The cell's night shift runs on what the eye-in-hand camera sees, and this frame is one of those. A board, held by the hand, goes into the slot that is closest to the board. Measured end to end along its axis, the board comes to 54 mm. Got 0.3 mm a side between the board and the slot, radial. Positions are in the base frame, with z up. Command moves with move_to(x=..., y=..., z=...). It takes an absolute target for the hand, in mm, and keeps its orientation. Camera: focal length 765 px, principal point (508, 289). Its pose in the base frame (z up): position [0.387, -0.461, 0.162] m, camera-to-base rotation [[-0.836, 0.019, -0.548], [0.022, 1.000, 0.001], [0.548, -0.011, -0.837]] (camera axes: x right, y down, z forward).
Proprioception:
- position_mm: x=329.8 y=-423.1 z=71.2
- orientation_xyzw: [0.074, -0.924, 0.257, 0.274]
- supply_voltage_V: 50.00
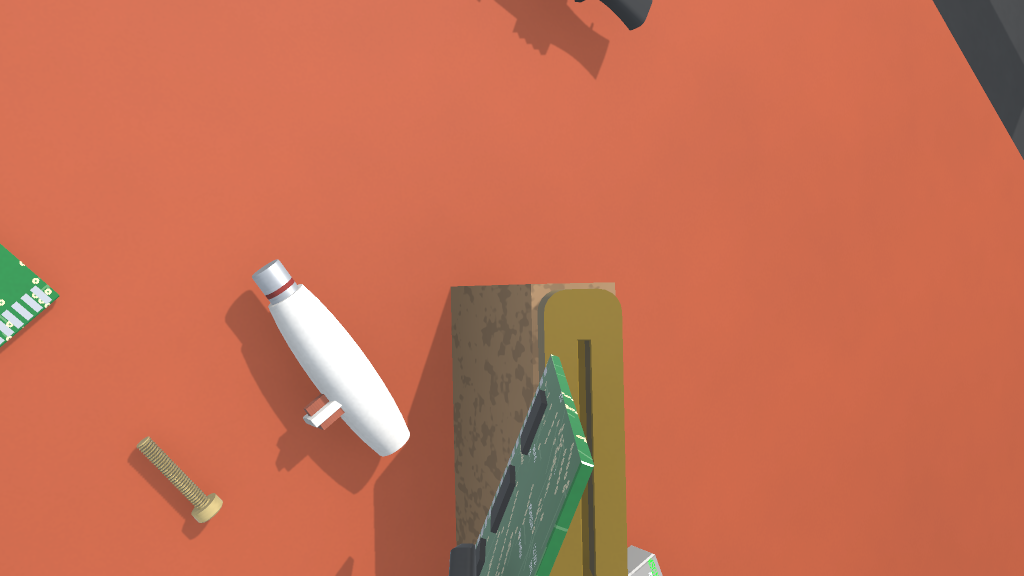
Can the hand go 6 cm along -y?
move_to(x=329.8, y=-483.1, z=71.2)
